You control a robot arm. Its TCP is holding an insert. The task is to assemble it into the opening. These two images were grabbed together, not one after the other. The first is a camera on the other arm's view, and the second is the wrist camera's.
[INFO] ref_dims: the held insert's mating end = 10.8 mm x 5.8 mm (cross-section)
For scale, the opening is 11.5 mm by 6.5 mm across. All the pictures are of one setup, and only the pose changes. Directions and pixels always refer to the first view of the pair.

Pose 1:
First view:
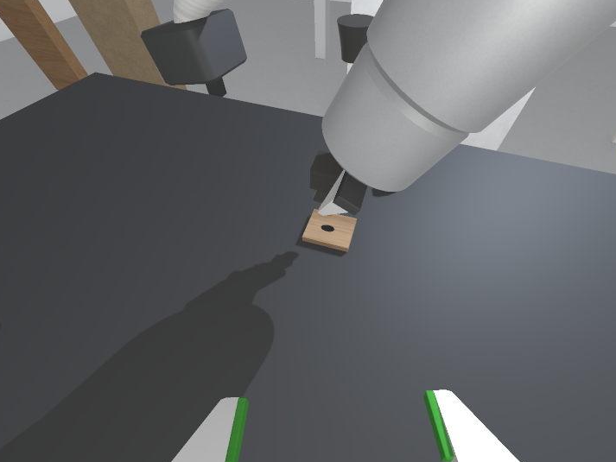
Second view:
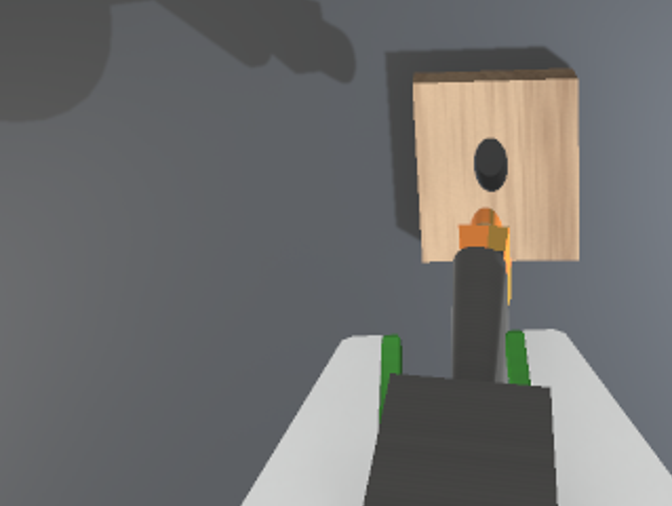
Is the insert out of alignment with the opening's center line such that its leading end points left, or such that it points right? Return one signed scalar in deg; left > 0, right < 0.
3
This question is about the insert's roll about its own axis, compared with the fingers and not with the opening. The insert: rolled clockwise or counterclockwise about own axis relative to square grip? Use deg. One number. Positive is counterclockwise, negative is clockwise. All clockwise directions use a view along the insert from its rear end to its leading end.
0
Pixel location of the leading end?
[326, 213]
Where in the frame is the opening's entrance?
[327, 228]

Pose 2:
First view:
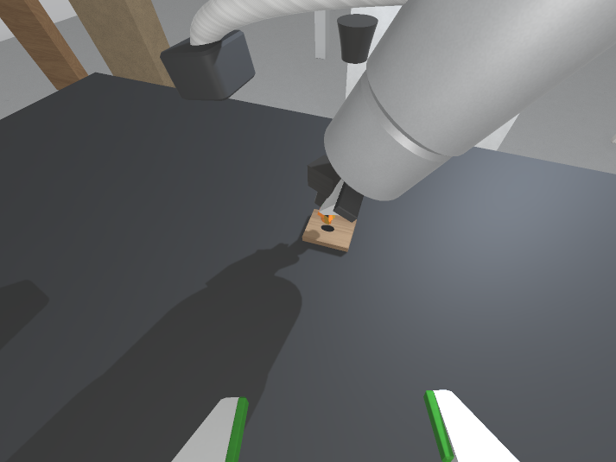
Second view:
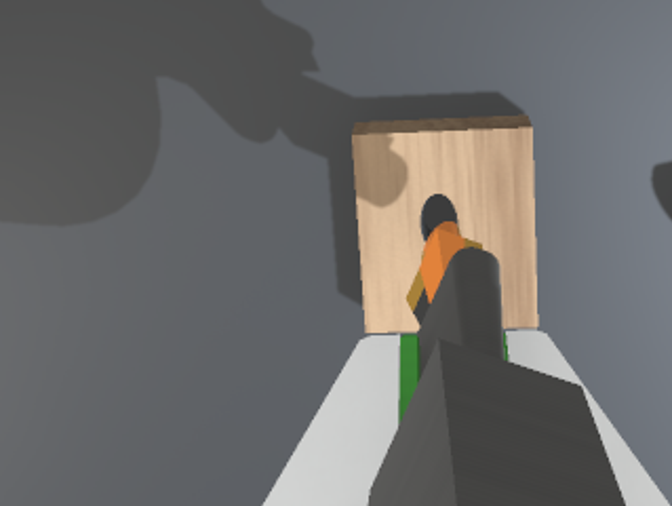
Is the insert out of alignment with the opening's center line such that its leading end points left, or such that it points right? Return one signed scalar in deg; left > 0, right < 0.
1
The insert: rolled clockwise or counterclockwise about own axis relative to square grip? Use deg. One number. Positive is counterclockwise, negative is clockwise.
-25
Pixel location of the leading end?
[326, 220]
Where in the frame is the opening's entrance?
[327, 228]

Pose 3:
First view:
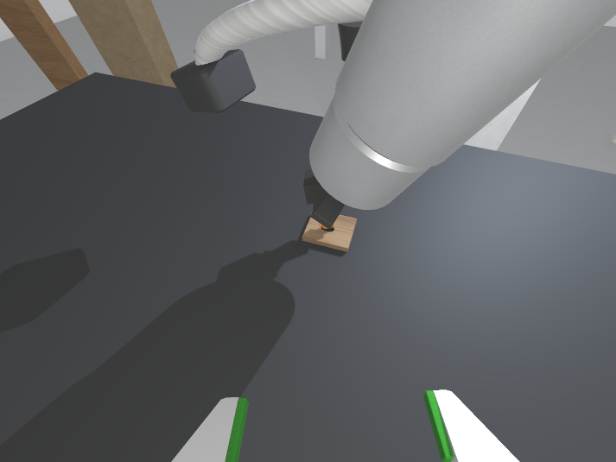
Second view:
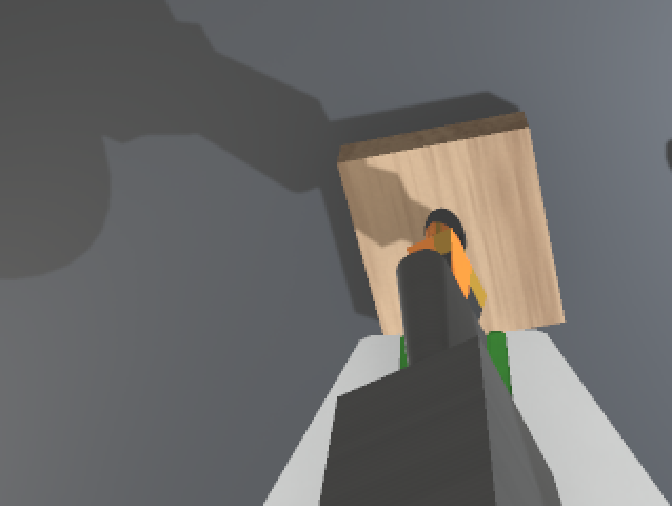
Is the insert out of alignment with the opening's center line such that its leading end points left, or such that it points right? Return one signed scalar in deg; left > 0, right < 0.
-5
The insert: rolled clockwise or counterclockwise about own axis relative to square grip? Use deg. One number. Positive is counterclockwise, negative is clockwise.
24
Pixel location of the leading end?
[327, 226]
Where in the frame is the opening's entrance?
[327, 228]

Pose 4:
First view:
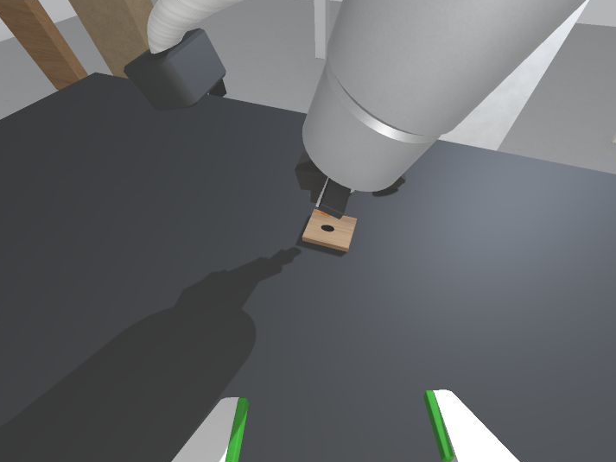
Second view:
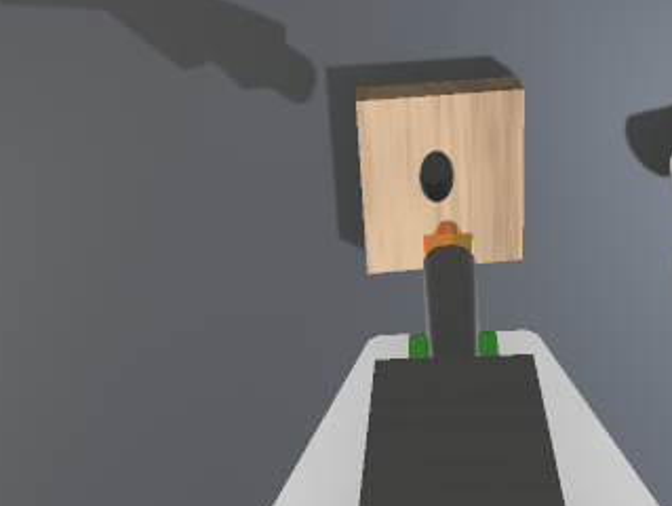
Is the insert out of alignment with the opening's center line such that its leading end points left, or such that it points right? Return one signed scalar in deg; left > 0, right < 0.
-8
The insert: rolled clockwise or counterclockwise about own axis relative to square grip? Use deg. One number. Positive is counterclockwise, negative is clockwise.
0
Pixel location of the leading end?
[327, 213]
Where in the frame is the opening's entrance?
[327, 228]

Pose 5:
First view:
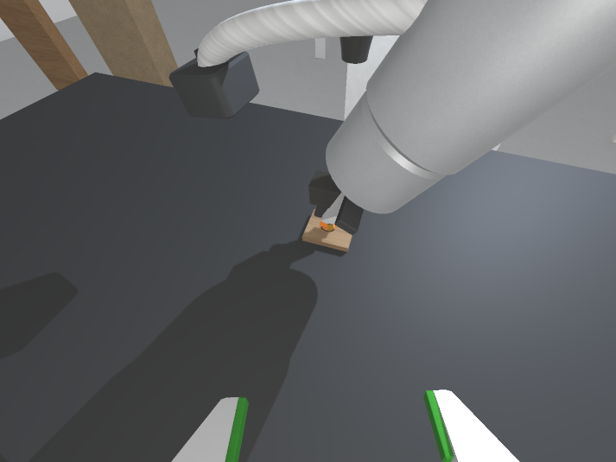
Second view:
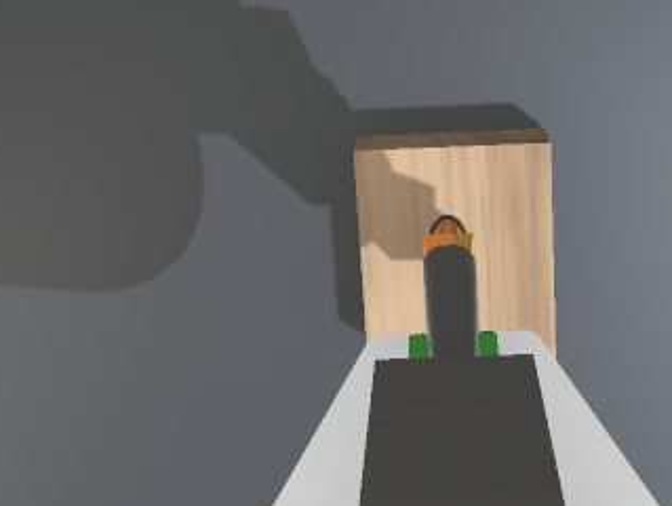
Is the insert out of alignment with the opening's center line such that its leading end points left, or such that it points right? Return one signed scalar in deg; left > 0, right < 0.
0
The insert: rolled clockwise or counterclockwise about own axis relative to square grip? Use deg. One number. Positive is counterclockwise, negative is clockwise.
0
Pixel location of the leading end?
[327, 228]
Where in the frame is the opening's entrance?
[327, 228]

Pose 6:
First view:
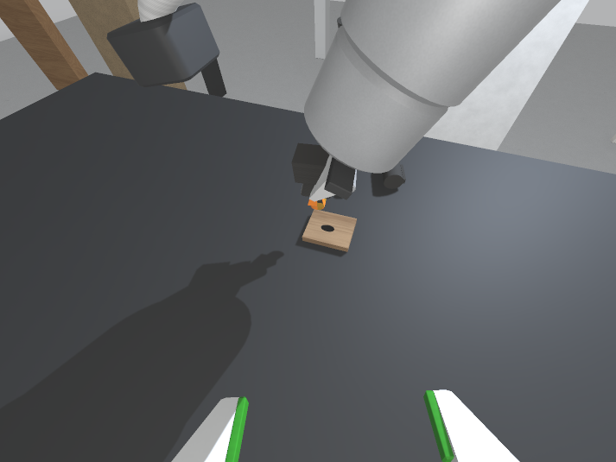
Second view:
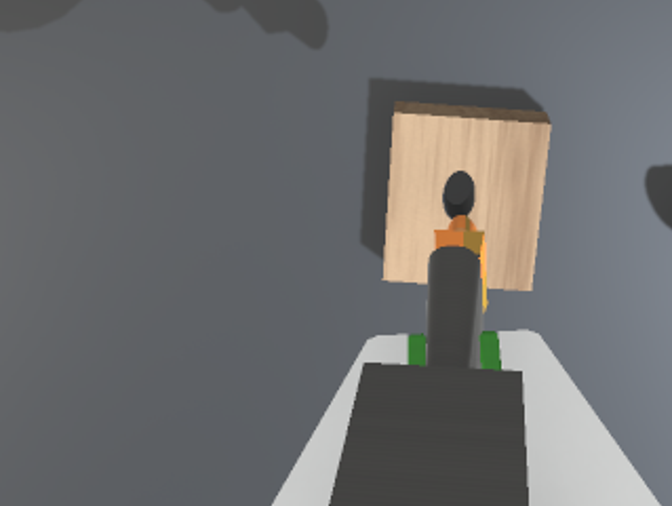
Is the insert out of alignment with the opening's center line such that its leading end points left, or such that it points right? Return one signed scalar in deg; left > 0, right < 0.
-1
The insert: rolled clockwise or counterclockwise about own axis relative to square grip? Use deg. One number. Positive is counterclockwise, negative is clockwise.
0
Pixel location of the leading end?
[317, 206]
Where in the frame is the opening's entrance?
[327, 228]
